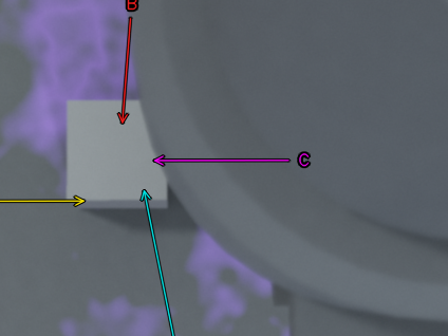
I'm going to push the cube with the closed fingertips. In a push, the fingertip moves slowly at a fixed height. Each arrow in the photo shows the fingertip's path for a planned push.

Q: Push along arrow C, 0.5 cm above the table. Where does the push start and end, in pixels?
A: From (288, 160) to (154, 160)

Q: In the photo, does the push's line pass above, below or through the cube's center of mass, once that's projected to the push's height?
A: Through it

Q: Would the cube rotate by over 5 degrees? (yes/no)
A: no
